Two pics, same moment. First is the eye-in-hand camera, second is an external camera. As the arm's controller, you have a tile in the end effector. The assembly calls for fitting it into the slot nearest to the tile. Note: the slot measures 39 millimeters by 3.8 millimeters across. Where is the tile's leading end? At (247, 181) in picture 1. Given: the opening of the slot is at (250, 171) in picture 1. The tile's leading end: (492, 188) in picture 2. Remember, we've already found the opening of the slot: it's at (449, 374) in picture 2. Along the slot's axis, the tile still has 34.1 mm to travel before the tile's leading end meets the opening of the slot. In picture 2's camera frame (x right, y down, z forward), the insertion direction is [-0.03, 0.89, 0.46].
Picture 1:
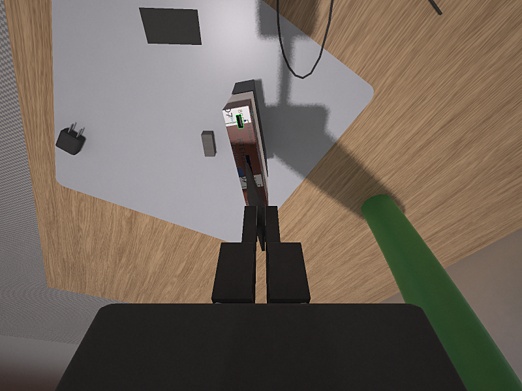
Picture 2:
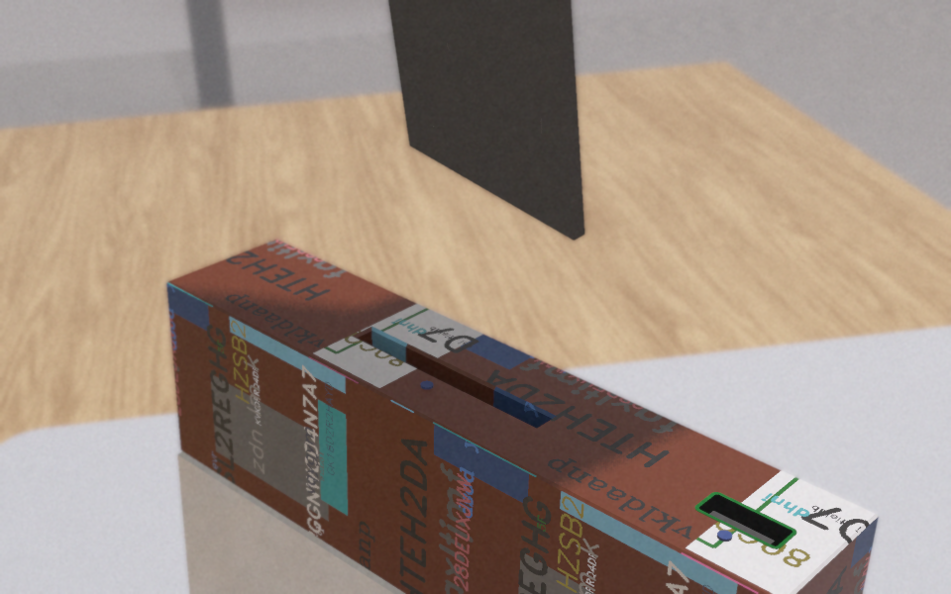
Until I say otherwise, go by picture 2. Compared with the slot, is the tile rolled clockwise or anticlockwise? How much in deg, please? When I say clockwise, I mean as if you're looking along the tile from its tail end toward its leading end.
10° clockwise
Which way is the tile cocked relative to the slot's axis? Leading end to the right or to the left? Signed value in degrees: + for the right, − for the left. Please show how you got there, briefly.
Leading end at (492, 188)
20 mm back along its center line: (478, 63)
If it were straight, that would be at (497, 54)
The difference has a component of 18.2 px to the left
At about 7.34 px/mm, that's 18.2 / 7.34 = 2.5 mm
Its tail end leans asin(2.5 / 20) = 7° that way, so its leading end points to the right
Answer: 7
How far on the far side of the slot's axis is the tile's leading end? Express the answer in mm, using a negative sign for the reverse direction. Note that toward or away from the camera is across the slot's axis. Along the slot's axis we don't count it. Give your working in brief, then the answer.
Picture 2: leading end at (492, 188), slot at (449, 374)
Picture 1: leading end at (247, 181), slot at (250, 171)
Let g be the gap along the axis, d the offset away from picture 2's camera, and s the offset to the right in picture 2
s ≈ 5.6 mm
In picture 2 it looks 26.8 mm out along the axis: 0.86 g + 0.51 d - 0.01 s = 26.8
In picture 1 it looks -2.1 mm across the axis (right is positive): -0.55 d - 0.84 s = -2.1
Solving: g = 34.0 mm, d = -4.7 mm
Answer: -4.7
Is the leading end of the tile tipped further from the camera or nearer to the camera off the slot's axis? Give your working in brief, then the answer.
If it were straight, the tile would be seen about 67° from end-on
It's seen about 58° from end-on
Its tail end leans 67 - 58 = 9° nearer to the camera, so its leading end points further from the camera
Answer: further
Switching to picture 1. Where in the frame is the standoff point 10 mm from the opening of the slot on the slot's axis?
(250, 176)
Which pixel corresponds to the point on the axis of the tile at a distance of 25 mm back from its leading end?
(251, 194)
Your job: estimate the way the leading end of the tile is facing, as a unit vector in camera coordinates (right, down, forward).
[-0.20, -0.50, 0.84]
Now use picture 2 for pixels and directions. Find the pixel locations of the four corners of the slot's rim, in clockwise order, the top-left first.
(355, 336), (372, 328), (552, 416), (536, 426)
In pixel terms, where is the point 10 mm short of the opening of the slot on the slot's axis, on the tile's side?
(450, 318)
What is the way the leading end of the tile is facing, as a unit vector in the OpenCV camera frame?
[0.10, 0.80, 0.60]
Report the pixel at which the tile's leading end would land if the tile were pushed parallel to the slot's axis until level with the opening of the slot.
(484, 390)
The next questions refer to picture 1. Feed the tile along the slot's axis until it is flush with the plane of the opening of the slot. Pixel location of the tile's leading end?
(249, 165)
